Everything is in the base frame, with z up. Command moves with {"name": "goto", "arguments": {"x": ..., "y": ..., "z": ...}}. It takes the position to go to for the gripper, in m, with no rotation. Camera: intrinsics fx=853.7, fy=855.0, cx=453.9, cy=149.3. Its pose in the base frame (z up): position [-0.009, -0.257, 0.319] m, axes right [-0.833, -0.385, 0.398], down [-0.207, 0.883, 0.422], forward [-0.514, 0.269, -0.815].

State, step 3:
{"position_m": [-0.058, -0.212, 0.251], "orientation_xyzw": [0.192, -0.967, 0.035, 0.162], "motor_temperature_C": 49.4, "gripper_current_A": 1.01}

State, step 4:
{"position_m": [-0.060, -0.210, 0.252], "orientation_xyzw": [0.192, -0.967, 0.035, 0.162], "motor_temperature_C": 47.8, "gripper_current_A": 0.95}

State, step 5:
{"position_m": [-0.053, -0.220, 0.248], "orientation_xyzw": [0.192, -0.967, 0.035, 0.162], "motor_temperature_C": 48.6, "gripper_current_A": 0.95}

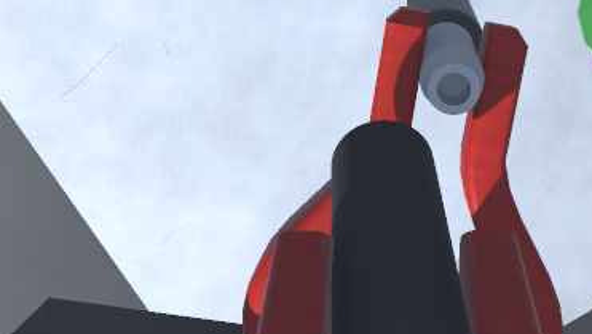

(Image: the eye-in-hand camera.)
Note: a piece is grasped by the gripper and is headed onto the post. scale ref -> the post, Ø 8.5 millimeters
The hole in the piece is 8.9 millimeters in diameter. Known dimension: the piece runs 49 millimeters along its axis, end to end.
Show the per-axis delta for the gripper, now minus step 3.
[0.005, -0.008, -0.003]
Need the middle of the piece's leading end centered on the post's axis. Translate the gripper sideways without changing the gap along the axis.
{"name": "goto", "arguments": {"x": -0.057, "y": -0.232, "z": 0.250}}
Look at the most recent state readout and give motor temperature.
48.6 C
